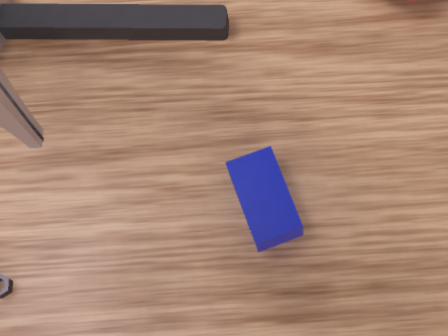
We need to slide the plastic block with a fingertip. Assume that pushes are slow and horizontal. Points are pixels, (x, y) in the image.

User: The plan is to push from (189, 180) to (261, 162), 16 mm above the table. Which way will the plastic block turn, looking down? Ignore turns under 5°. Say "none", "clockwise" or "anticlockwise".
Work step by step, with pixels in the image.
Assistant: In the image, it goes mostly right.
The center of mass is at (264, 199).
The push's line passes above the center of mass.
Pushing right, above the center of mass, turns it clockwise.
Answer: clockwise
